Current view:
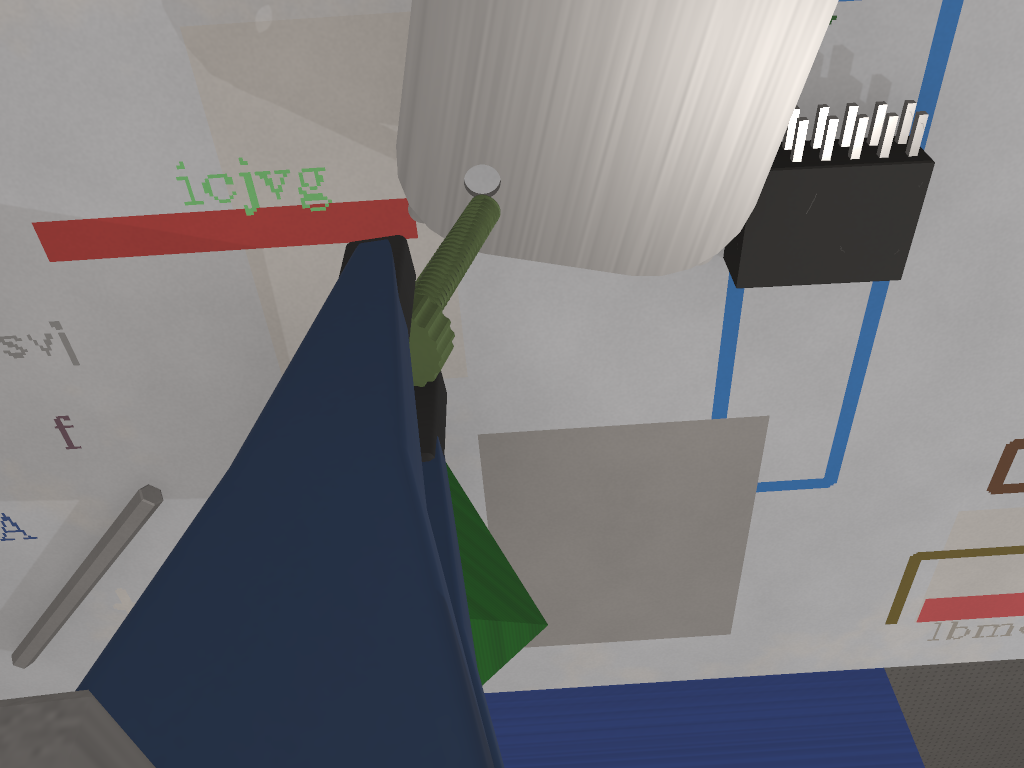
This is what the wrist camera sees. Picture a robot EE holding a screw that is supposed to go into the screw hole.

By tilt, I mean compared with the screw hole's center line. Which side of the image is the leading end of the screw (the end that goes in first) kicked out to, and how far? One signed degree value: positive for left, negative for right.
-19°
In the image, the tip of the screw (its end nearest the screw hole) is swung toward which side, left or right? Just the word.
right
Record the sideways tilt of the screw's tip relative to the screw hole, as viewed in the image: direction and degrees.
Right, 19°
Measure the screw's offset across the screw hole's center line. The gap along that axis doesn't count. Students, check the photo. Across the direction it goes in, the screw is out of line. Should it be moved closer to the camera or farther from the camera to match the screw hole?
Farther
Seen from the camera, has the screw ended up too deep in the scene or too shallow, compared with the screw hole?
Too shallow
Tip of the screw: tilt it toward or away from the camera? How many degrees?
Away, 3°
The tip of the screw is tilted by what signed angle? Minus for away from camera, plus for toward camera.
+3°
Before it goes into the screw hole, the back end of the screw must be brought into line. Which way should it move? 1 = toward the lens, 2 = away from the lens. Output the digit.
1
